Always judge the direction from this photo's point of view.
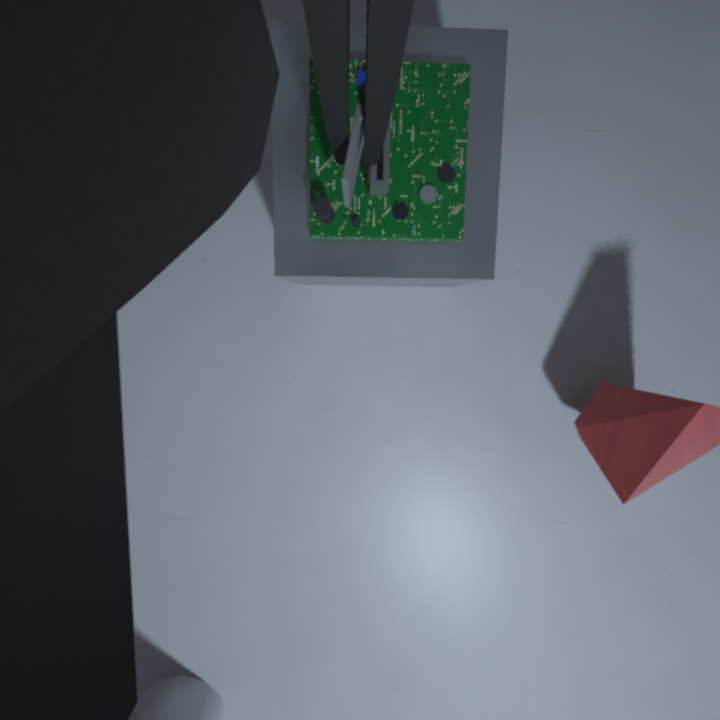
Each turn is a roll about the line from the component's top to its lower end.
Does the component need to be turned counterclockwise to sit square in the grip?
Yes
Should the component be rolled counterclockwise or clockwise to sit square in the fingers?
Counterclockwise
